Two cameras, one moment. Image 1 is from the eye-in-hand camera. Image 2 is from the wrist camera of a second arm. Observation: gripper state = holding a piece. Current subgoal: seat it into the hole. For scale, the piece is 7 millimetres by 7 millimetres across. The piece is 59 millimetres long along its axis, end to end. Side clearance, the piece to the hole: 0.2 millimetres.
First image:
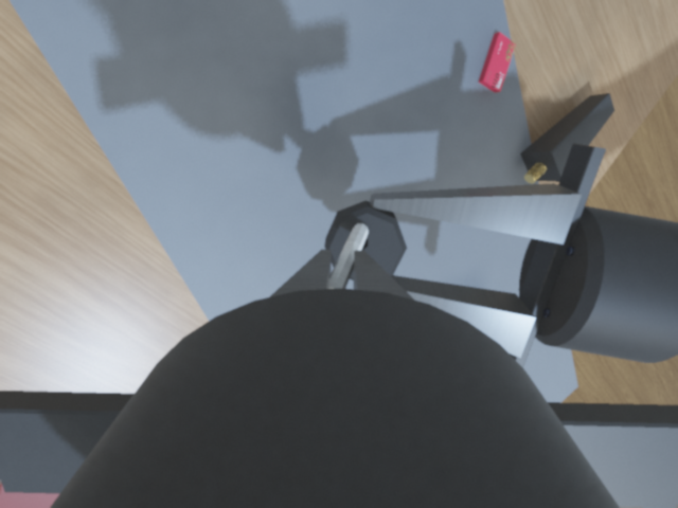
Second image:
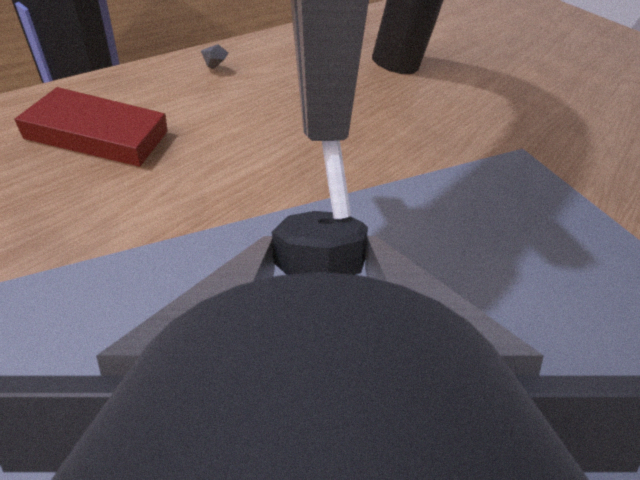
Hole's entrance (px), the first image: (360, 242)
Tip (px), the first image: (360, 230)
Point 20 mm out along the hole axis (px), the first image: (362, 256)
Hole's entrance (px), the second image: (326, 221)
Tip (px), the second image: (342, 216)
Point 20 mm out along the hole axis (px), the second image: (327, 175)
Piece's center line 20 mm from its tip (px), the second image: (335, 170)
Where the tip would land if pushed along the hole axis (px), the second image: (342, 220)
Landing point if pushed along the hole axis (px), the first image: (360, 229)

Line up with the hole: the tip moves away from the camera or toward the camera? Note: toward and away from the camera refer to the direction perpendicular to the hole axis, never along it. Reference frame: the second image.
Toward

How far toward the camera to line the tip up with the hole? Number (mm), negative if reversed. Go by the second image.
1

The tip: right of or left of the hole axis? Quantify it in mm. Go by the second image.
7 mm right

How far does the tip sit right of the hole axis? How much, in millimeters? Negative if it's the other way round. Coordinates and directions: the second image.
7

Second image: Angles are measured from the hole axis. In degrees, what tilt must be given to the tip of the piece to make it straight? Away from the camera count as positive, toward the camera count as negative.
+11°

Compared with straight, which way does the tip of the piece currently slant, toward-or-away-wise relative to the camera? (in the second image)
Toward the camera

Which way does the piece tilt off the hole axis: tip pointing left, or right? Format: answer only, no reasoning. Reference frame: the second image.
Right

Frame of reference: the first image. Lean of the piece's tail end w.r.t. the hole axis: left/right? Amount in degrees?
13 deg left

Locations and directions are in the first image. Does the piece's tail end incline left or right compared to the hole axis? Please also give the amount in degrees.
13 deg left
